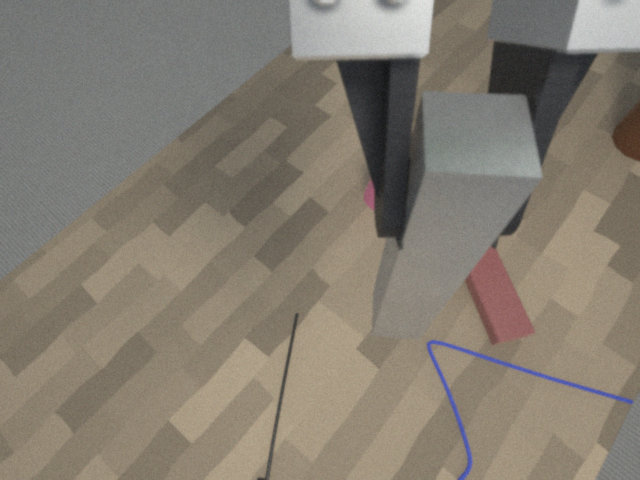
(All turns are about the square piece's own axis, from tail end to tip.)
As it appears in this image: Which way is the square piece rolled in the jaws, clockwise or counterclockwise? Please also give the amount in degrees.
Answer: clockwise, 5°
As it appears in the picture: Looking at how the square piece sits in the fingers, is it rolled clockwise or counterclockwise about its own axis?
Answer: clockwise
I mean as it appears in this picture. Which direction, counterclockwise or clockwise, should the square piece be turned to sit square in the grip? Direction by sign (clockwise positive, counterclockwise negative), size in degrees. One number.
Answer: -5
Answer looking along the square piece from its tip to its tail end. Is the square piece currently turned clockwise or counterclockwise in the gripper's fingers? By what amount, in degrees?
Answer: counterclockwise, 5°
